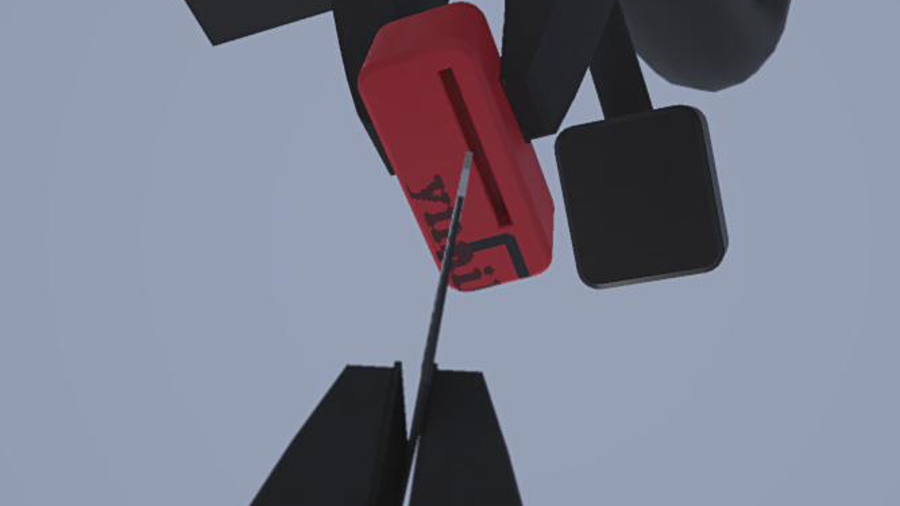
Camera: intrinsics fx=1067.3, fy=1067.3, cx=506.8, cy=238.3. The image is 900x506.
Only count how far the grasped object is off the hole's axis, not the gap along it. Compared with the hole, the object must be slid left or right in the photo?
Right

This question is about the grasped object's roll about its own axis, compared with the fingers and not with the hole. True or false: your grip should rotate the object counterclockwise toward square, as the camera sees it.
True

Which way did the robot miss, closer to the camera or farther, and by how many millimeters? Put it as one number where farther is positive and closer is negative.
-2 mm

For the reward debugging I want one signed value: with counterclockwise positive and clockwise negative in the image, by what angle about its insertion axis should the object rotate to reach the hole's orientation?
31°

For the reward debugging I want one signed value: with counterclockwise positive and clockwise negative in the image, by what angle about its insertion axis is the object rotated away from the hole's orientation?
-31°

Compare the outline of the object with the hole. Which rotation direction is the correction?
Counterclockwise
